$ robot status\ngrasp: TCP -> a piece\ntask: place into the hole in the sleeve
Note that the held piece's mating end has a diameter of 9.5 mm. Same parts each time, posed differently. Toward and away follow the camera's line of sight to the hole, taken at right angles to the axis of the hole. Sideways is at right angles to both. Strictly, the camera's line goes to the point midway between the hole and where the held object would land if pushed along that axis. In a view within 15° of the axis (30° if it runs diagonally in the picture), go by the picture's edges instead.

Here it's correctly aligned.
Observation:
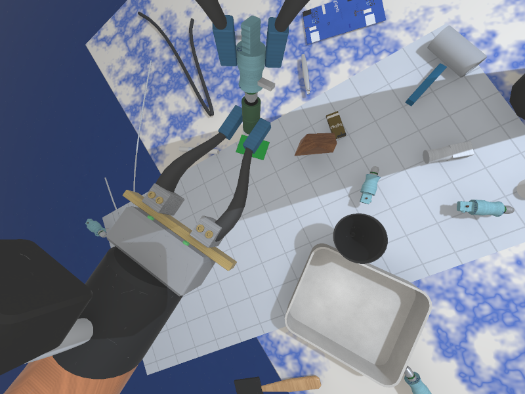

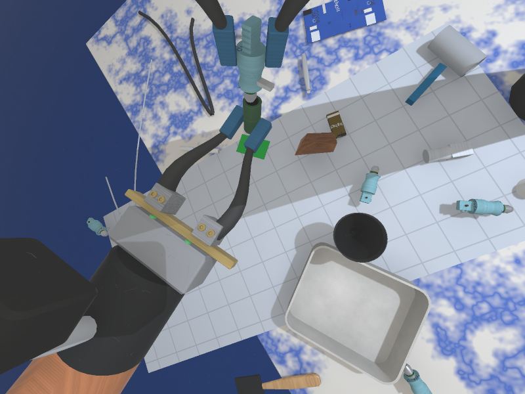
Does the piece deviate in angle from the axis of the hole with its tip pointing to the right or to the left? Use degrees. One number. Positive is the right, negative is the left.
-1

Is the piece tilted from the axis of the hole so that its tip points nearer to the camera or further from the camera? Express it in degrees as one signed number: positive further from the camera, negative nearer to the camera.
0

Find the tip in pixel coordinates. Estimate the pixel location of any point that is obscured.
(250, 99)

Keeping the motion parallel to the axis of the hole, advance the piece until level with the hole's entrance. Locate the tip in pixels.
(250, 101)

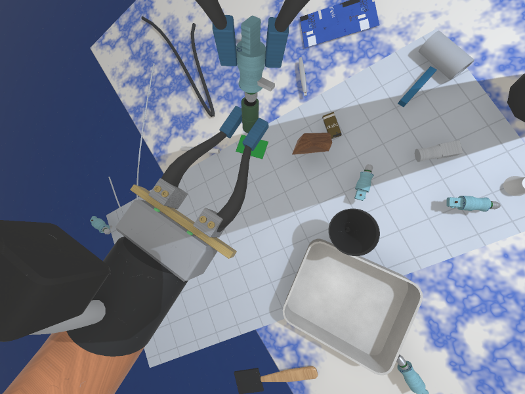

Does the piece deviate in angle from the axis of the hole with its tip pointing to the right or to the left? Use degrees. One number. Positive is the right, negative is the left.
0

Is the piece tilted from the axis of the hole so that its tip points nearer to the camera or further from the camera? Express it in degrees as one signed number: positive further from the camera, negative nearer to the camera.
+1

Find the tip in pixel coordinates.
(251, 99)

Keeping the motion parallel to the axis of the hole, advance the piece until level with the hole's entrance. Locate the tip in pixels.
(251, 110)

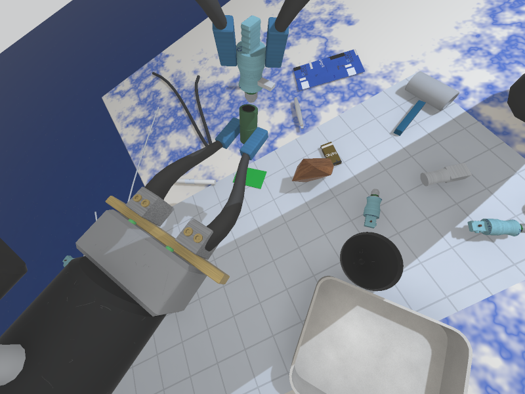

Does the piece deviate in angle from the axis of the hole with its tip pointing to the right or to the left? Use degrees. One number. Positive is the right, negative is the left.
+1

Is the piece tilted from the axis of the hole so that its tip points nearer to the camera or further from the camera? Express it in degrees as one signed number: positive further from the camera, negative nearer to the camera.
+15

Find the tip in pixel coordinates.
(251, 99)

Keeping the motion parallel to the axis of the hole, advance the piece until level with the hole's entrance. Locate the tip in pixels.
(251, 108)

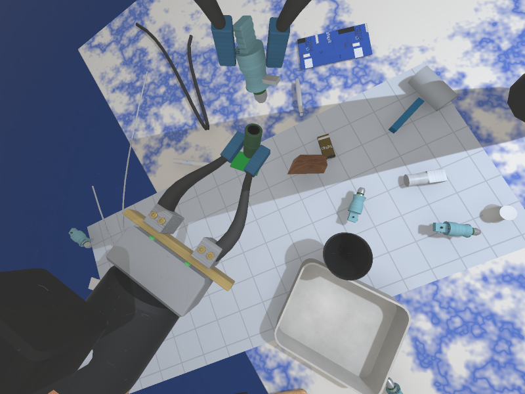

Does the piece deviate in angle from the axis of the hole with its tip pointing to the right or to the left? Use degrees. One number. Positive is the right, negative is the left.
+20

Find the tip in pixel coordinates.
(261, 100)

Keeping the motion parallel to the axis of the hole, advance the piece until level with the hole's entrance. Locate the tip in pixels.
(258, 121)

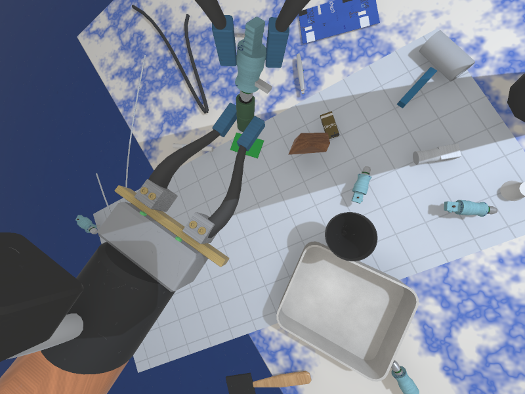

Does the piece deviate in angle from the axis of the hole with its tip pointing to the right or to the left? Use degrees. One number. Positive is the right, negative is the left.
-6

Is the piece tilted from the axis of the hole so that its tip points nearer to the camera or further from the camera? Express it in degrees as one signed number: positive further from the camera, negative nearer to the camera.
+1

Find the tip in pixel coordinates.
(245, 98)

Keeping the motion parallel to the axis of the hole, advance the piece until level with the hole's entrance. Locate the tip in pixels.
(245, 100)

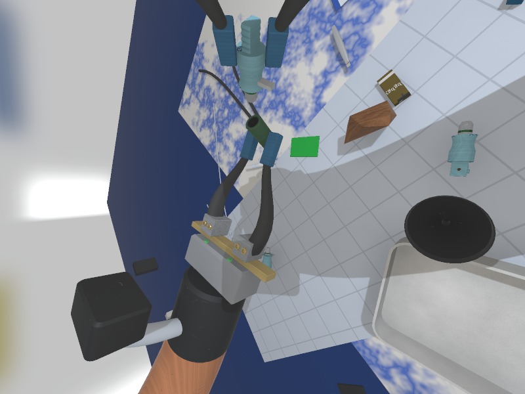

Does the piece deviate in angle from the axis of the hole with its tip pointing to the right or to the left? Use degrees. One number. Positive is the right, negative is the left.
-28

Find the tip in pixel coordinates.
(251, 99)

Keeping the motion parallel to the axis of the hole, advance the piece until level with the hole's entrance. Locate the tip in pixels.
(259, 111)

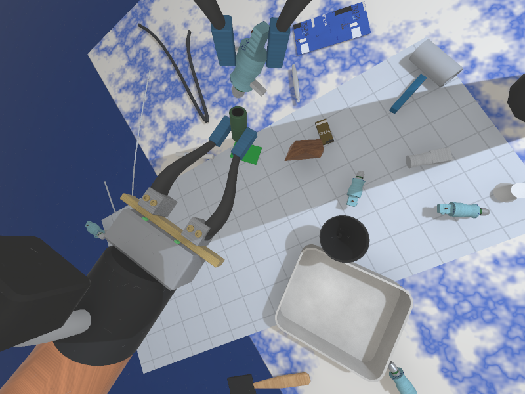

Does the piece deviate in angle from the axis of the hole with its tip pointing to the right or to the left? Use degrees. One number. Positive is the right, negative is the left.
-20

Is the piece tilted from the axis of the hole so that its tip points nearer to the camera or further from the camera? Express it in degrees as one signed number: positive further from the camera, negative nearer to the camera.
+9

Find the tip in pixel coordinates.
(236, 94)

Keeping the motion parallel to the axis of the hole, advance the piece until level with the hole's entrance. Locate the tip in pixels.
(238, 113)
